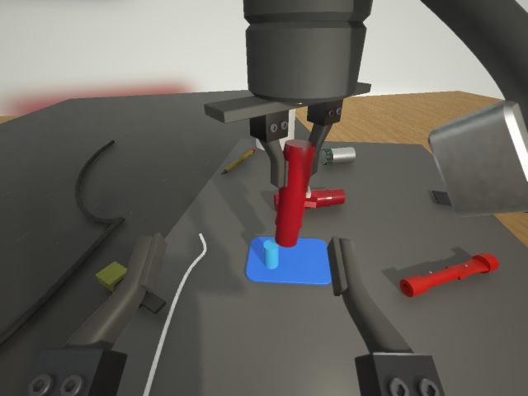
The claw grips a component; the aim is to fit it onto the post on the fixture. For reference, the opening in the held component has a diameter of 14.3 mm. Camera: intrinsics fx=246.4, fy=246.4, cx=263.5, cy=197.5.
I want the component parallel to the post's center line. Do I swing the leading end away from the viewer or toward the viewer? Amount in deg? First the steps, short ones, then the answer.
Leading end at [285, 240]
50 mm back along its center line: [293, 188]
If it were straight, that would be at [287, 190]
The difference has a component of 2.7 px away from the viewer
At about 0.66 px/mm, that's 2.7 / 0.66 = 4.1 mm
Its top leans asin(4.1 / 50) = 5° that way, so its leading end points toward the viewer
Answer: Away, 5 degrees
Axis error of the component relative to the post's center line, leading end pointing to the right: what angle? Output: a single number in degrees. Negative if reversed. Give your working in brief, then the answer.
Leading end at [285, 240]
50 mm back along its center line: [293, 188]
If it were straight, that would be at [287, 190]
The difference has a component of 6.3 px to the right
At about 1.31 px/mm, that's 6.3 / 1.31 = 4.8 mm
Its top leans asin(4.8 / 50) = 6° that way, so its leading end points to the left
Answer: -6
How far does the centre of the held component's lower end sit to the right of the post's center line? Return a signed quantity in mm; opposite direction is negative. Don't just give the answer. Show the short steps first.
Leading end at [285, 240], post at [270, 244]
Gap along the axis ≈ 5.8 mm
Pushed straight on, it lands at [285, 245]
Its miss has a component of 14.9 px to the right
Scale that way ≈ 1.13 px/mm
Offset = 14.9 / 1.13 = 13.2 mm
Answer: 13.2
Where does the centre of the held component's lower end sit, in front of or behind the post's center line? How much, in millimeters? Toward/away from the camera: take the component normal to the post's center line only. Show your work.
Leading end at [285, 240], post at [270, 244]
Gap along the axis ≈ 5.8 mm
Pushed straight on, it lands at [285, 245]
Its miss has a component of 0.4 px toward the viewer
Scale that way ≈ 0.79 px/mm
Offset = 0.4 / 0.79 = 0.5 mm
Answer: In front, 0.5 mm
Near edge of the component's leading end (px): [286, 247]
